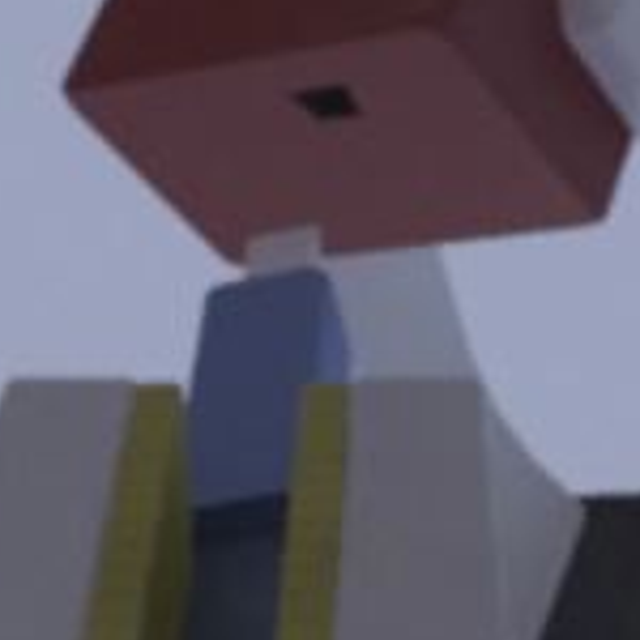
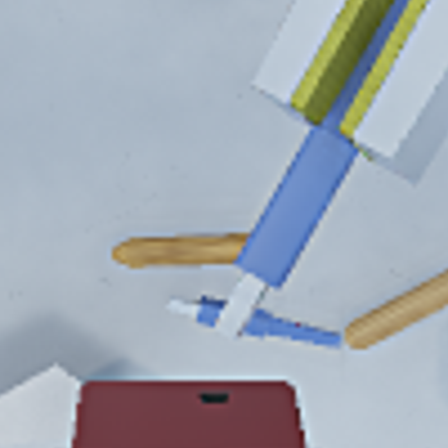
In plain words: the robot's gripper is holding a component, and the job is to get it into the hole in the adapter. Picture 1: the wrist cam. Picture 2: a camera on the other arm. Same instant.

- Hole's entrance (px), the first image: (328,103)
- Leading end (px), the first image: (288,248)
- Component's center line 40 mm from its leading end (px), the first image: (242,622)
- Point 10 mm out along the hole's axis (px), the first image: (276,223)
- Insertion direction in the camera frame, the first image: [0.30, -0.79, 0.53]
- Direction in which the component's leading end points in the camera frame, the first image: [0.00, -0.46, 0.89]
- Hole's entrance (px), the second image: (214,397)
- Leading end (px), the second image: (224,333)
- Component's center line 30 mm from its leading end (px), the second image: (321,164)
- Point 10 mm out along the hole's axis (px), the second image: (215,342)
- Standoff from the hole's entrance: 11.7 mm
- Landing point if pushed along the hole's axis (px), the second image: (222,399)
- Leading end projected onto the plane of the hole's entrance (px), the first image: (348,107)
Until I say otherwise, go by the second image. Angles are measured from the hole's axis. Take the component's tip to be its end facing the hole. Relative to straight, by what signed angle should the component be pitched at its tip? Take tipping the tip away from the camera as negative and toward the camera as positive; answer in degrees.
-18°
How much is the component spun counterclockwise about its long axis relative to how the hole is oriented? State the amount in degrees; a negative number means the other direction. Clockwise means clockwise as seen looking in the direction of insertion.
-17
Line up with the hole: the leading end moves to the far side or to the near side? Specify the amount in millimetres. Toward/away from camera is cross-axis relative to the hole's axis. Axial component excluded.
Far side, 0.5 mm
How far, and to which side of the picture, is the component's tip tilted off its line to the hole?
28° to the left
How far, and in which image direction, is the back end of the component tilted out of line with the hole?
28° to the right
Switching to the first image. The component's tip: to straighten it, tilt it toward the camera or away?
Toward, by 33°.
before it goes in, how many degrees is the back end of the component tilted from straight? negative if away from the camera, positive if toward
+33°
